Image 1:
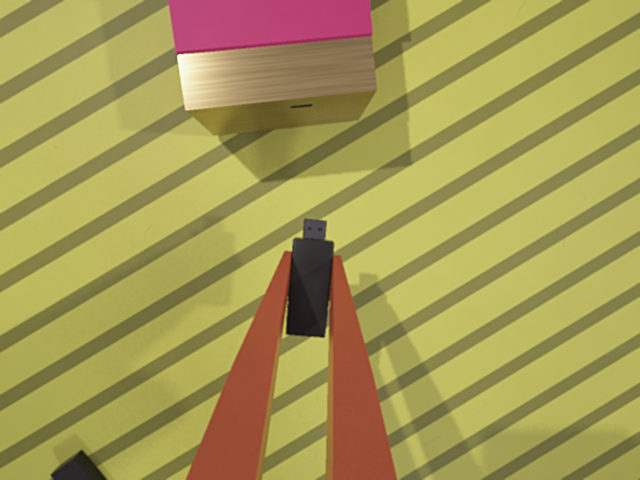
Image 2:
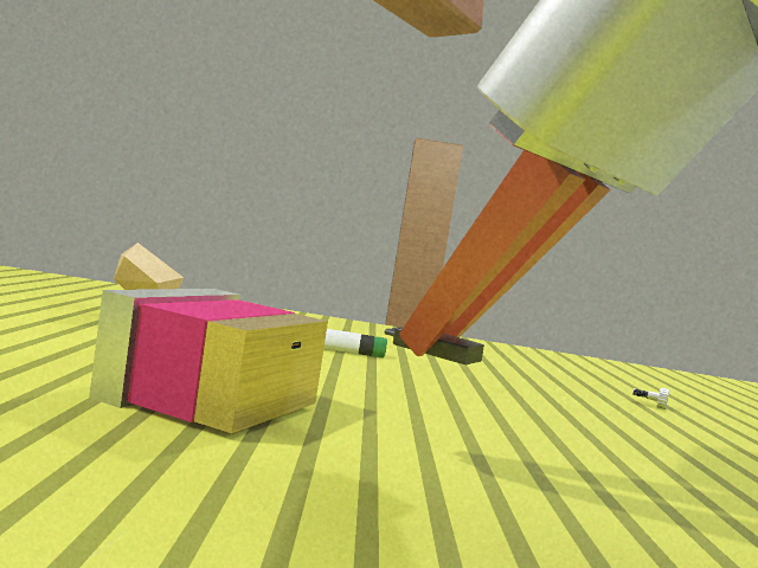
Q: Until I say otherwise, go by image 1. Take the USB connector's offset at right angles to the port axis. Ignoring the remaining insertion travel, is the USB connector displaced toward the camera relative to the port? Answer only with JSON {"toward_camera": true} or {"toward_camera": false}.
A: {"toward_camera": true}
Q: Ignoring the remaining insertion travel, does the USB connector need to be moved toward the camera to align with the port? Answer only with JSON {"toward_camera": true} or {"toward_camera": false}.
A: {"toward_camera": false}
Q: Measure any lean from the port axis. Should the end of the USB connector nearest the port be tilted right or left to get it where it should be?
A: left
